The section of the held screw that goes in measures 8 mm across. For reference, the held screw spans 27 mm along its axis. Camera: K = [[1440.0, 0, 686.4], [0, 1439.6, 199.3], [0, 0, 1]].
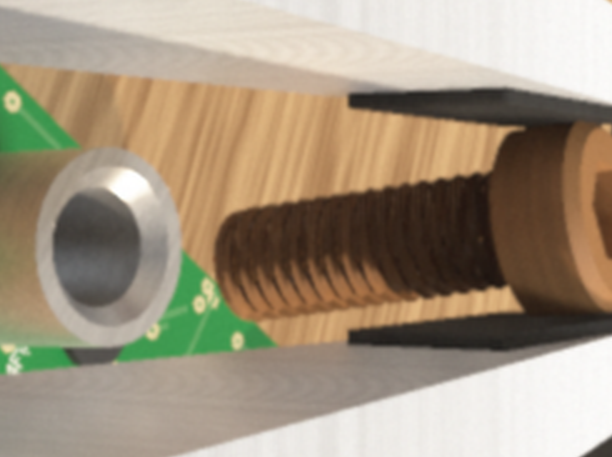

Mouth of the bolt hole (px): [113, 246]
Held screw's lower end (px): [244, 265]
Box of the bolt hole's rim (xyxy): [67, 185, 156, 307]
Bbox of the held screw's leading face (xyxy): [211, 210, 276, 321]
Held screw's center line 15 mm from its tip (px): [443, 237]
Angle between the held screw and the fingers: 96 deg
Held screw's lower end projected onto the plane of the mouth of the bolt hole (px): [102, 268]
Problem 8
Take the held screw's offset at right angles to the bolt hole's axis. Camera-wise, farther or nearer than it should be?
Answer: Nearer
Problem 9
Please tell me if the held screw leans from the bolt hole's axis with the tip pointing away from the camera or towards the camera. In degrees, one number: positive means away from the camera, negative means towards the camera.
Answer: -4
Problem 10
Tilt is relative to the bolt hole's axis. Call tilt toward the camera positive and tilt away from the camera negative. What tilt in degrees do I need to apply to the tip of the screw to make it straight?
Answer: -4°
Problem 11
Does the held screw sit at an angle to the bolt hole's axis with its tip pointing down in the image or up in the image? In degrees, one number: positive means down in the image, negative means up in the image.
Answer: 6
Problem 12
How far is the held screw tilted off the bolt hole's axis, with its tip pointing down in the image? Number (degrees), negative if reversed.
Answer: 6
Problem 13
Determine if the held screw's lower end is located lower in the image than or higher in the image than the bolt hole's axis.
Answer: Lower
